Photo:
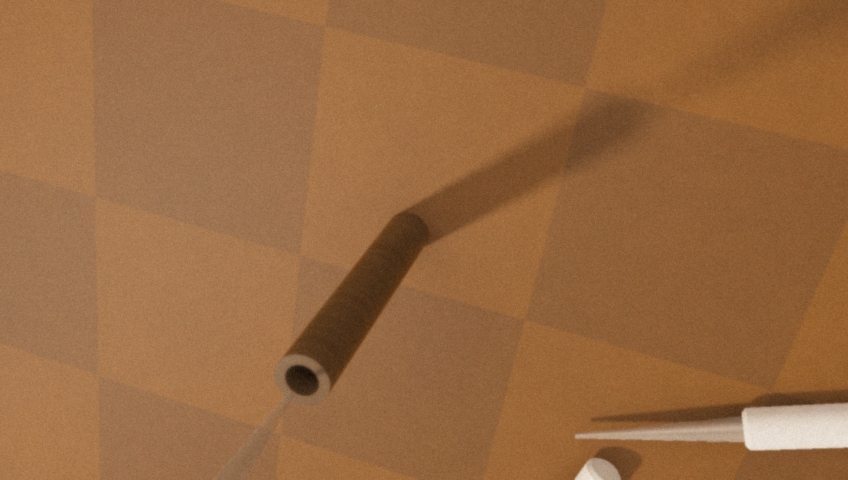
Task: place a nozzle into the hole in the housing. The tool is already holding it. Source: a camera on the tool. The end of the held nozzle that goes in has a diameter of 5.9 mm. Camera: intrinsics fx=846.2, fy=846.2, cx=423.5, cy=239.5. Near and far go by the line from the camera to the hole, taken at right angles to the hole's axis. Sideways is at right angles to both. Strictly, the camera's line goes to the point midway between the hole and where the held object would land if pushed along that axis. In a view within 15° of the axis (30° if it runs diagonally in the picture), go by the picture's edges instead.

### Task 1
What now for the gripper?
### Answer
It's lined up and straight, so guide it straight in.
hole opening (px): (301, 380)
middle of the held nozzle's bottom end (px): (290, 395)
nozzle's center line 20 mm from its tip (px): (236, 471)
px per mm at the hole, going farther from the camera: 4.4
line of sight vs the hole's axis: 41 deg
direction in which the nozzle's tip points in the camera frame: [0.27, -0.40, 0.88]
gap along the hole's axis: 5 mm
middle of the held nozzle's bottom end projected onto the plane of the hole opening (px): (300, 380)
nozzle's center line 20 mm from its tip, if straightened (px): (236, 471)
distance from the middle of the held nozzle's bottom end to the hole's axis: 0 mm
